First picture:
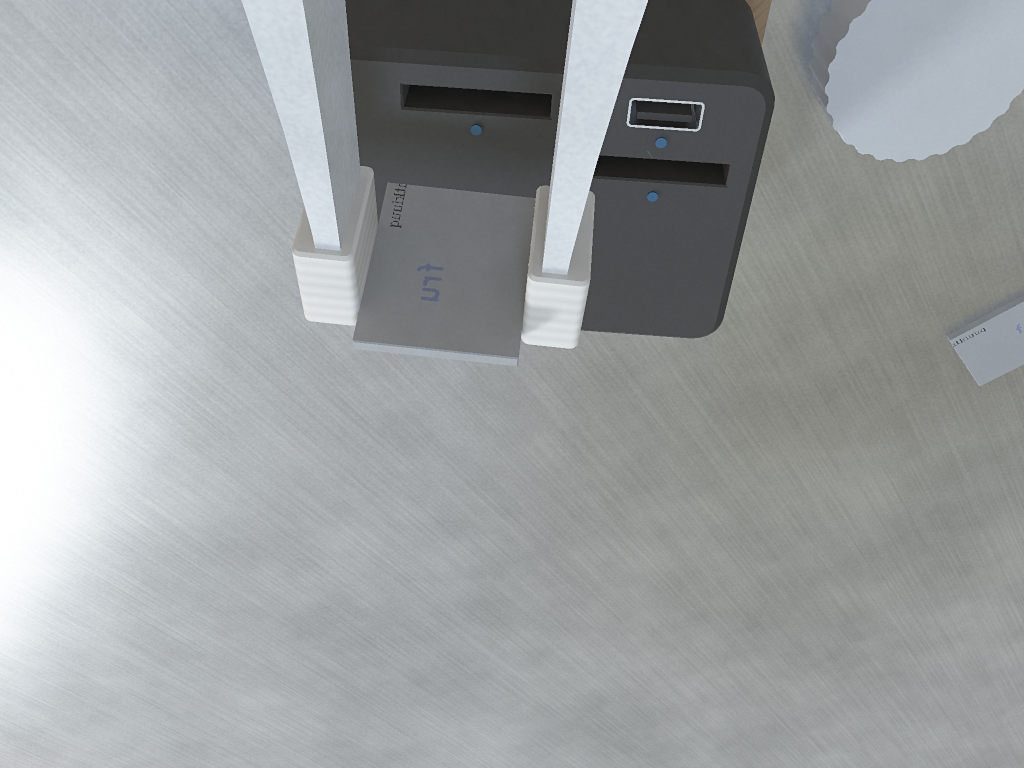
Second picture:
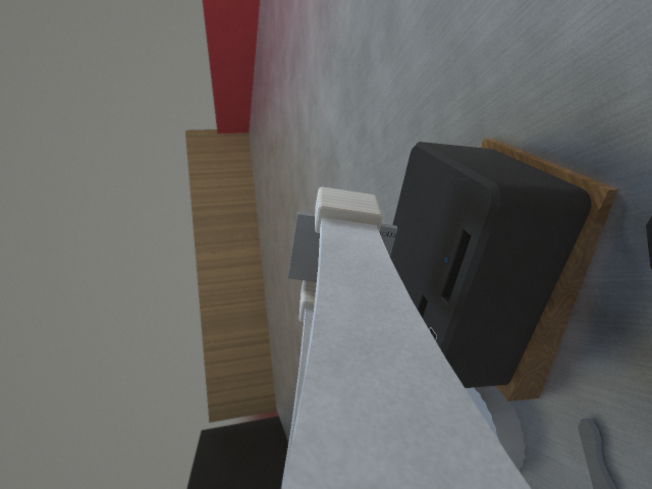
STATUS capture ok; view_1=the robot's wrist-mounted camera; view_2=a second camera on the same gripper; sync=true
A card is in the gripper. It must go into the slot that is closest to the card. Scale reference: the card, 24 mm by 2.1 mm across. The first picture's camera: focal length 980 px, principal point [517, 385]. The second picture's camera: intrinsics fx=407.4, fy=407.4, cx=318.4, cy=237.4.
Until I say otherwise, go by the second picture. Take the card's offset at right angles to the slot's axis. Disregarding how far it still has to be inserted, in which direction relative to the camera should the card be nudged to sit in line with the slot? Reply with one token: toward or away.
toward

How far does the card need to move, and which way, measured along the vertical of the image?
2.6 mm toward the bottom

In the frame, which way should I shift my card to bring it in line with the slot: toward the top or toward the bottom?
bottom

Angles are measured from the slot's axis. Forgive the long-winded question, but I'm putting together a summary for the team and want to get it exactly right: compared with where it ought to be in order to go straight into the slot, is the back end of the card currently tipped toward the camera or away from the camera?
Away

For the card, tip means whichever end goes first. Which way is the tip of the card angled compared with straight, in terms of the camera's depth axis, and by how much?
Toward the camera, 11°

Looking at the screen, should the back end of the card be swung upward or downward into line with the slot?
downward

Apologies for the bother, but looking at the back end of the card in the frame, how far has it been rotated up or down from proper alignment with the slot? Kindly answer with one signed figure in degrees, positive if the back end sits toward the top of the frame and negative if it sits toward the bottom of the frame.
+7°
